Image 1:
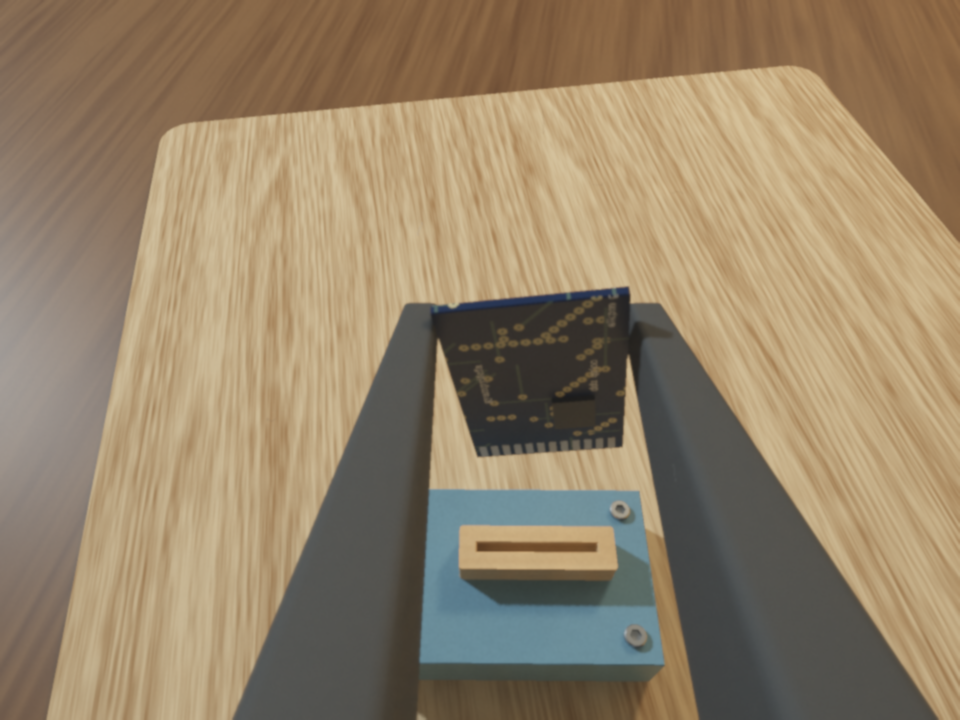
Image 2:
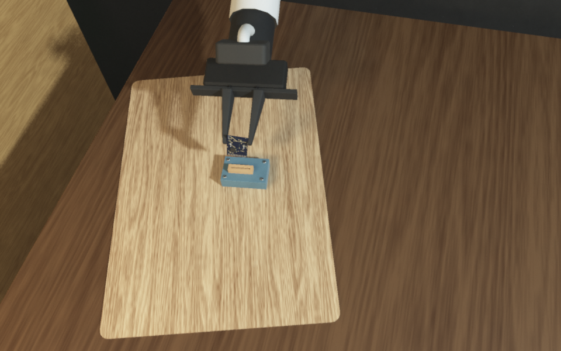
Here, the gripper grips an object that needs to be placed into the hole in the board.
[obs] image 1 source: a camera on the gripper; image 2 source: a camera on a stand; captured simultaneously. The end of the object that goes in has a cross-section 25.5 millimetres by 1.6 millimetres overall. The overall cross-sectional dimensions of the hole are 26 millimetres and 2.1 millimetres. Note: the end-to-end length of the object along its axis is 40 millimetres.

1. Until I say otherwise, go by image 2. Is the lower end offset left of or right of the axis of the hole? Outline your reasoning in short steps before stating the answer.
Lower end at (236, 155), hole at (240, 167)
Gap along the axis ≈ 34.6 mm
Pushed straight in, it lands at (240, 170)
Its miss has a component of 1.1 px left
Scale that way ≈ 0.76 px/mm
Offset = 1.1 / 0.76 = 1.4 mm
Final answer: left

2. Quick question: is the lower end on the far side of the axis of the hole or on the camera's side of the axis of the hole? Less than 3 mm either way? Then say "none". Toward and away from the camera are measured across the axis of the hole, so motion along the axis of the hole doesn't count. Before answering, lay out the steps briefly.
Image 2: lower end at (236, 155), hole at (240, 167)
Image 1: lower end at (548, 449), hole at (537, 547)
Let g be the gap along the axis, d the offset away from image 2's camera, and s the offset to the right in image 2
s ≈ -1.4 mm
In image 2 it looks 15.7 mm out along the axis: 0.56 g + 0.83 d = 15.7
In image 1 it looks 16.7 mm out along the axis: 0.36 g - 0.8 d - 0.49 s = 16.7
Solving: g = 34.6 mm, d = -4.4 mm
Final answer: camera's side

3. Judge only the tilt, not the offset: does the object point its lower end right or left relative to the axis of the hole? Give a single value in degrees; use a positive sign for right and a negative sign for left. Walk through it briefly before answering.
Lower end at (236, 155)
30 mm back along its center line: (237, 141)
If it were straight, that would be at (233, 141)
The difference has a component of 3.5 px right
At about 0.82 px/mm, that's 3.5 / 0.82 = 4.3 mm
Its back end leans asin(4.3 / 30) = 8° that way, so its lower end points left
Final answer: -8

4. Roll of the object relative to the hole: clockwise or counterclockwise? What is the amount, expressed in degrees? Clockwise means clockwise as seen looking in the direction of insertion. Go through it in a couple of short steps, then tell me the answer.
Across its lower end, its midline runs from (226, 154) to (246, 157)
Matched to the hole, that would run from (226, 154) to (246, 157)
So it's rolled about 0°
Final answer: 0 deg

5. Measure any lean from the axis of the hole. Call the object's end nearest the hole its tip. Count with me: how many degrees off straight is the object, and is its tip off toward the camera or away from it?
2 degrees, away from the camera.

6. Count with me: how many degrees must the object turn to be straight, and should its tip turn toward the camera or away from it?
2 degrees, toward the camera.
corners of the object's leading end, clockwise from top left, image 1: (477, 450), (621, 439), (623, 448), (477, 458)
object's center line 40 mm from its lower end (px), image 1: (528, 301)
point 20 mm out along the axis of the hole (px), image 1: (544, 508)
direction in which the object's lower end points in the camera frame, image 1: [0.15, 0.58, 0.80]
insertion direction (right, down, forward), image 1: [0.00, 0.59, 0.81]
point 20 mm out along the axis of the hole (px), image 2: (238, 159)
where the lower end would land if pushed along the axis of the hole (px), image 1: (535, 525)

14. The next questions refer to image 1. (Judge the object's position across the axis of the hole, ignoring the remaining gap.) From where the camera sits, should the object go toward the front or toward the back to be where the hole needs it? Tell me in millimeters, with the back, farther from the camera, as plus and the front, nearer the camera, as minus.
-4.7 mm

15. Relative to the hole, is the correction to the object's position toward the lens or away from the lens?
Toward the lens

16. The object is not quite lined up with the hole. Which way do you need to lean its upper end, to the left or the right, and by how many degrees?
To the right, 8°

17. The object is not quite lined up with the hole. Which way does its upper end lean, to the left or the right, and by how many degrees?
To the left, 8°
